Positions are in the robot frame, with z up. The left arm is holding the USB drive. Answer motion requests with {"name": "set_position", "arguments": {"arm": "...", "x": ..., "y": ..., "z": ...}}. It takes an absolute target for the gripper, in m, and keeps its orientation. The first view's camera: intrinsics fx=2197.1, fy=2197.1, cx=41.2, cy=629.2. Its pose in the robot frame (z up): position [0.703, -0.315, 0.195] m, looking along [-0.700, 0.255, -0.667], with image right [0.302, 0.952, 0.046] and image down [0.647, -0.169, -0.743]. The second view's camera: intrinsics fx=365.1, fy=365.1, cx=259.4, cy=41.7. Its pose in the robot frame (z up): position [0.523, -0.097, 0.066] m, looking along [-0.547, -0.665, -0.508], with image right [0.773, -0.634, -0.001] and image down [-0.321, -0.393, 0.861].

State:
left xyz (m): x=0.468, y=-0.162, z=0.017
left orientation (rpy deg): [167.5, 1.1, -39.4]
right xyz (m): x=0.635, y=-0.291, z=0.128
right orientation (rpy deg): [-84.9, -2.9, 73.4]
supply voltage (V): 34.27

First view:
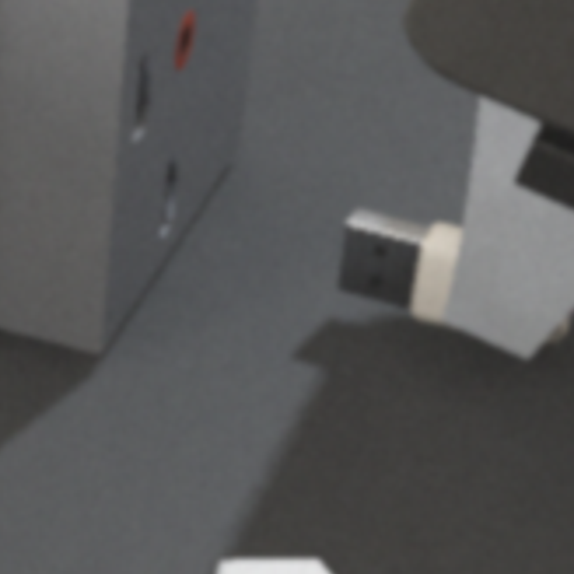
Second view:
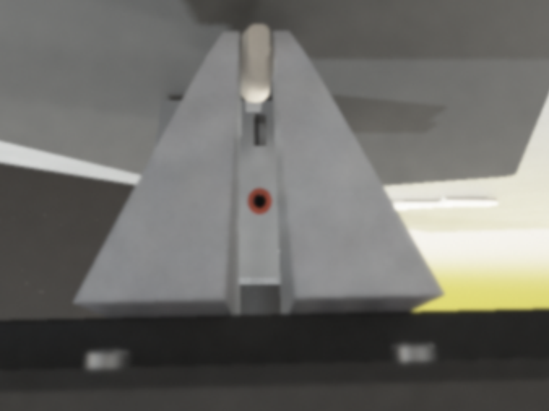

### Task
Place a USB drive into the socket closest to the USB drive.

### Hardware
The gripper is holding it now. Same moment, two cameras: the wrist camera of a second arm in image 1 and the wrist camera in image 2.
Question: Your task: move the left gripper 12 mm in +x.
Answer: {"name": "set_position", "arguments": {"arm": "left", "x": 0.480, "y": -0.162, "z": 0.017}}
